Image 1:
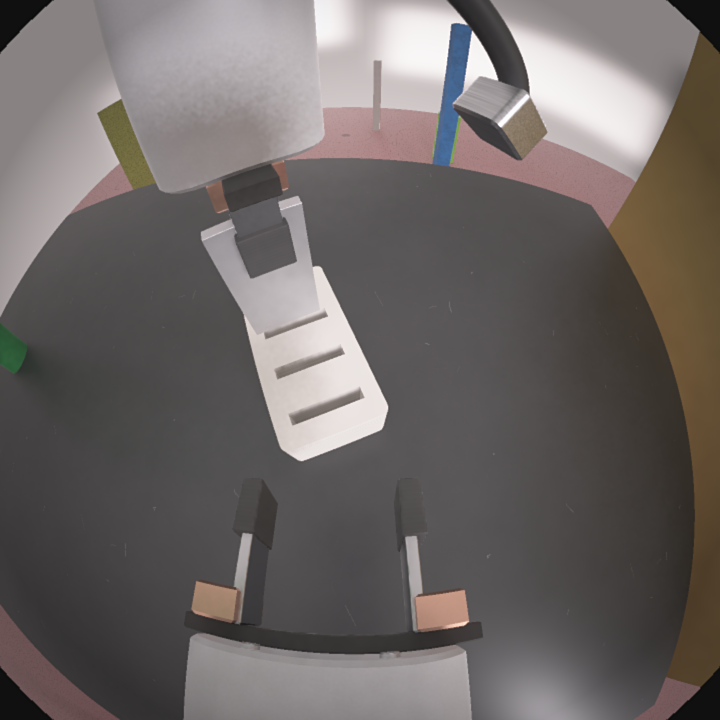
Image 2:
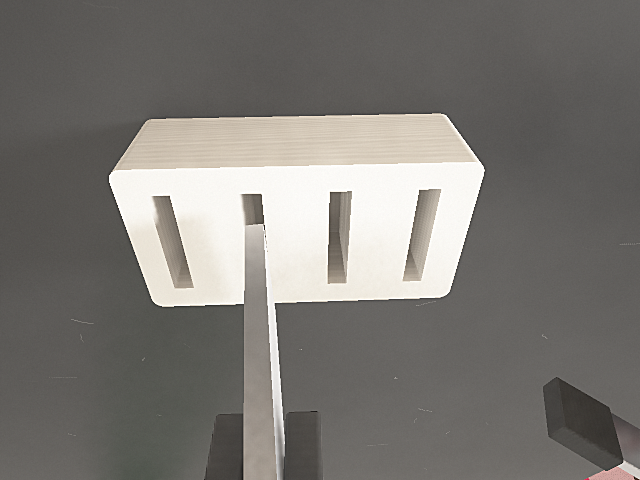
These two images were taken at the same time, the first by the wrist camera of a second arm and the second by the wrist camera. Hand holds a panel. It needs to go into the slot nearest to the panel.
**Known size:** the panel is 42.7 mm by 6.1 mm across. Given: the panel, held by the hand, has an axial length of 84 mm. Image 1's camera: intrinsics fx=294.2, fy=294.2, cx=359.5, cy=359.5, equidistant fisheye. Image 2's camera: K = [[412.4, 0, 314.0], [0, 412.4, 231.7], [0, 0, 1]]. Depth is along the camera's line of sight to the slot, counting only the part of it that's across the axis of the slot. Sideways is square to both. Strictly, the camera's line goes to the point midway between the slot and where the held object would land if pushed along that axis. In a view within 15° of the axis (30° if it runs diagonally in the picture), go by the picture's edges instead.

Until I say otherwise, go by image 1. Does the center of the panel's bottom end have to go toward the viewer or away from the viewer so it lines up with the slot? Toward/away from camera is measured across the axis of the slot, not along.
away
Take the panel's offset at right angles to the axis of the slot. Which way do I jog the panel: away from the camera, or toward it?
away
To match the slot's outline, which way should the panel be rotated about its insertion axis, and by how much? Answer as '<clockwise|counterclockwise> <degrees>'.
clockwise 2
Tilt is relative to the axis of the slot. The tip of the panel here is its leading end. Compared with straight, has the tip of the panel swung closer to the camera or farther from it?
farther
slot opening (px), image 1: (295, 323)
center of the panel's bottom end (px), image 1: (287, 318)
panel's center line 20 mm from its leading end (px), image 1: (280, 301)
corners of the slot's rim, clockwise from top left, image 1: (262, 330), (324, 308), (328, 316), (265, 339)
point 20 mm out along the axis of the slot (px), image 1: (289, 305)
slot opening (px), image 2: (256, 243)
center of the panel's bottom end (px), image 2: (261, 271)
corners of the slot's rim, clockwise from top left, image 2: (238, 193), (261, 193), (270, 285), (251, 286)
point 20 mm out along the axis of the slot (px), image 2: (251, 282)
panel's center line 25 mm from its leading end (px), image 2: (263, 327)
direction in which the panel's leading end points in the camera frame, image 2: [-0.13, -0.62, 0.77]
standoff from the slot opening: 10.7 mm
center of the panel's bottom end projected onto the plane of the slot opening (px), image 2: (263, 251)
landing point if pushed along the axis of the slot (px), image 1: (290, 328)
